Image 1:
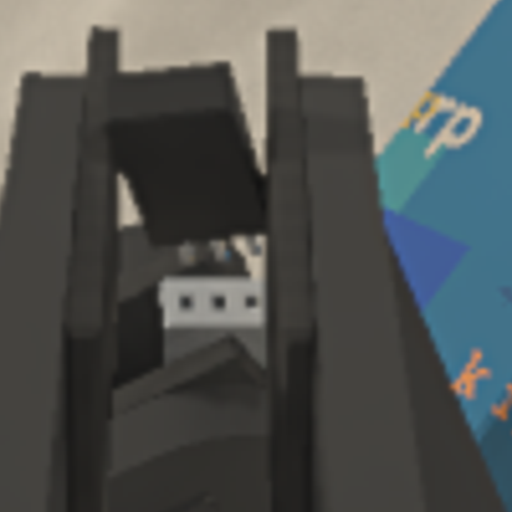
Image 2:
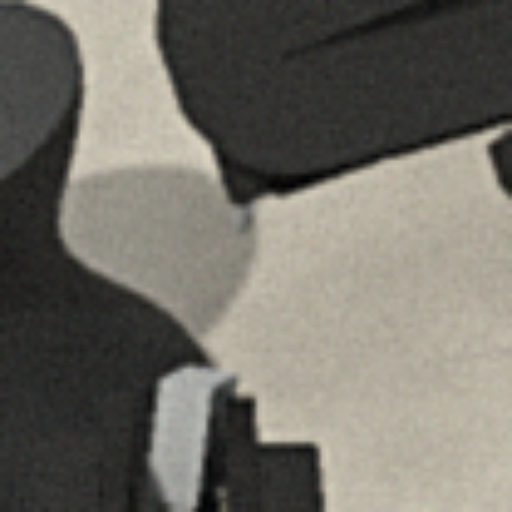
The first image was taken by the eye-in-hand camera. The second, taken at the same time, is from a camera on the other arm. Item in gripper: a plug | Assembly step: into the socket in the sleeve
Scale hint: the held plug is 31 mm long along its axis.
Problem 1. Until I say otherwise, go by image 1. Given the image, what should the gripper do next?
Tilt the plug's tail end 7° to the right and 8° away from the viewer, pivoting on its tip. Shift the plug 1.6 mm away from the viewer. Then guide it straight in.
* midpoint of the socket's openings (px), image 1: (219, 302)
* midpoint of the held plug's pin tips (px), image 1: (221, 254)
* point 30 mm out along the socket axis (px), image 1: (224, 103)
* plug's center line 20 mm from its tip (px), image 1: (187, 154)
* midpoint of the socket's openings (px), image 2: (200, 376)
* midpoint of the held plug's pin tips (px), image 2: (240, 231)
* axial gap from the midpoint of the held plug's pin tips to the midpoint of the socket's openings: 11.0 mm
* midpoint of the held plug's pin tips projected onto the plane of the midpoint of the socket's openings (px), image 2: (221, 380)
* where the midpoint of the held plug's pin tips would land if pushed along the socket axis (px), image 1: (219, 321)
